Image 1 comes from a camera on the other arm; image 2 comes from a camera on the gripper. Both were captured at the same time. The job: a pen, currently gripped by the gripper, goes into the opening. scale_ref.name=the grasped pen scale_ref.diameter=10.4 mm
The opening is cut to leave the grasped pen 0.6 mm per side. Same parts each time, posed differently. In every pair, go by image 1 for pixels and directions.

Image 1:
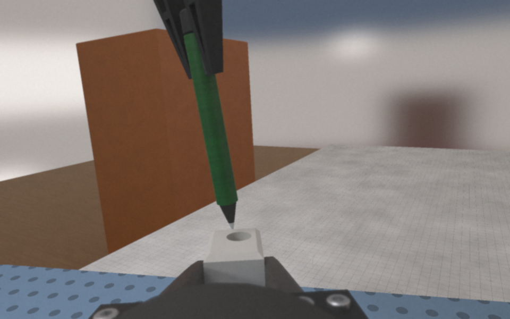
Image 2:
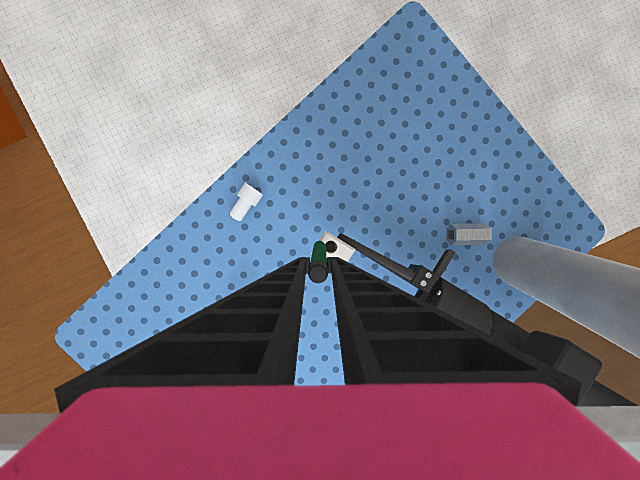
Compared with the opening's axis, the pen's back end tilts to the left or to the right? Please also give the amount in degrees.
7 degrees left
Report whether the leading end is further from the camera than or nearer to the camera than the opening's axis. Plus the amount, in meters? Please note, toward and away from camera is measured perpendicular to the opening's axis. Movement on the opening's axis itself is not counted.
0.010 m further
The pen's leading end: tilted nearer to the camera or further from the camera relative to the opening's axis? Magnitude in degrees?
3 degrees further
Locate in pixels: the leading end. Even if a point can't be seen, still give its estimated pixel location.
[232, 228]
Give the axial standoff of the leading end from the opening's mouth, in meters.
0.000

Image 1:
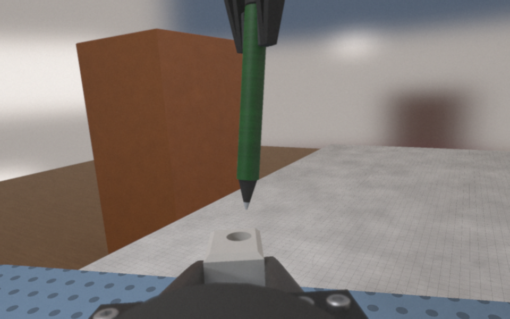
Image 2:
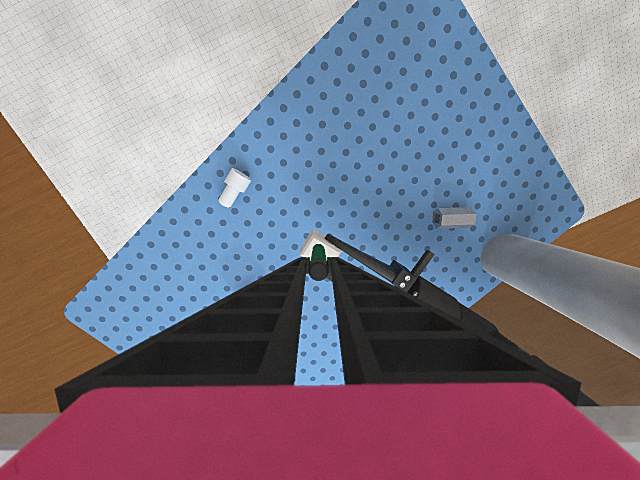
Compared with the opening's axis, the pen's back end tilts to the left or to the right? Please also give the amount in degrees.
6 degrees right
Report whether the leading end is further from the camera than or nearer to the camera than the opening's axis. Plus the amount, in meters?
0.002 m further
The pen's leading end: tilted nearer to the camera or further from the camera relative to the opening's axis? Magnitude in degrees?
5 degrees nearer
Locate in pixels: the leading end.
[246, 209]
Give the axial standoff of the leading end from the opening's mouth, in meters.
0.012

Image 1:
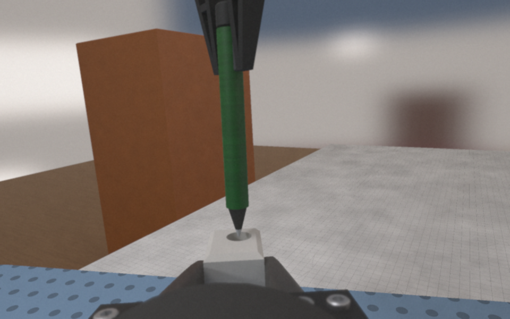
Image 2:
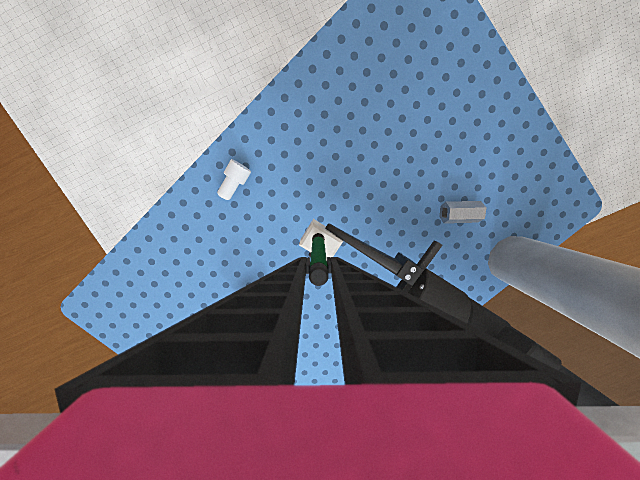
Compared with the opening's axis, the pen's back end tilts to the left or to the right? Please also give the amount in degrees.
0 degrees
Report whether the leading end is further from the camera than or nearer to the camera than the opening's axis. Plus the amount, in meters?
0.000 m
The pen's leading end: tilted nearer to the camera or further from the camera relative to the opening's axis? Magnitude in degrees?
0 degrees
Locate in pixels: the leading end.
[238, 236]
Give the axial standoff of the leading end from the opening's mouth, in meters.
0.000

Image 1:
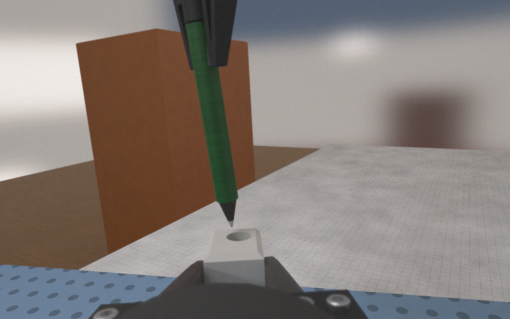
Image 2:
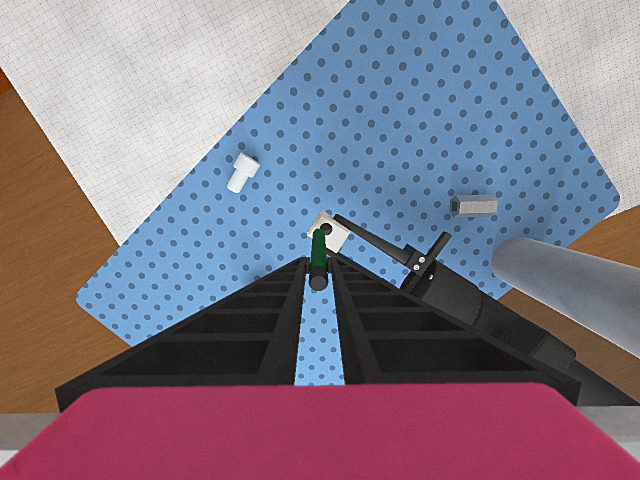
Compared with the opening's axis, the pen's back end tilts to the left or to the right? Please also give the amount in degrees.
6 degrees left
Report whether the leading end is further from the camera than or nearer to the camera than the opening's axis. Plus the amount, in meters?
0.006 m further
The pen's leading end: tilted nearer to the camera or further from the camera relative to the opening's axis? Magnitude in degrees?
5 degrees further
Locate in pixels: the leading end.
[231, 226]
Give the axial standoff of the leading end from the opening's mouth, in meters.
0.003
